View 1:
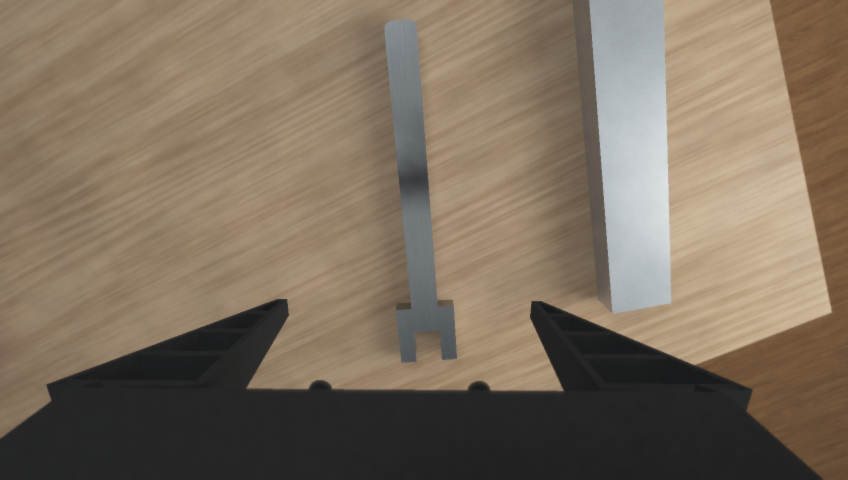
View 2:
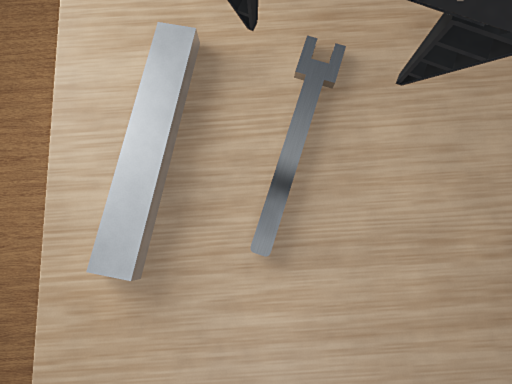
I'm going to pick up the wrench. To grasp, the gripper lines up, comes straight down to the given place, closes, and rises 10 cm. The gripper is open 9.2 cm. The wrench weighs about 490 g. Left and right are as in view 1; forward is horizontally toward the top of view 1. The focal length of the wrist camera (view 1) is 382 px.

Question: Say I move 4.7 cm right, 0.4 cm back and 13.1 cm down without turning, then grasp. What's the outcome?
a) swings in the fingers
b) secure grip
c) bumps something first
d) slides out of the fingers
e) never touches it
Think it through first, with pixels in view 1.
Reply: Open fingertips: [417, 229] and [546, 230]
Their height above the table: 0.8 cm
Way in: a finger hits the wrench at [417, 234].
Answer: c

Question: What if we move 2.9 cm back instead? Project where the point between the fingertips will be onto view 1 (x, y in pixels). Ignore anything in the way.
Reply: [410, 373]

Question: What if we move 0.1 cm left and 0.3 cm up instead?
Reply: [406, 311]

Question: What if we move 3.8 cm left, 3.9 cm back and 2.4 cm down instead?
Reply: [330, 361]

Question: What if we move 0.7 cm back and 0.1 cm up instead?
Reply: [409, 326]

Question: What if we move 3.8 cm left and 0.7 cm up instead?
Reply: [304, 316]

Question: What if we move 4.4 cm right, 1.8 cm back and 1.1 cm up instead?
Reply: [527, 366]

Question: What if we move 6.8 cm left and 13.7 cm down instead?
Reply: [321, 221]

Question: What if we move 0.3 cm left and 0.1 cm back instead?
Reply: [401, 311]
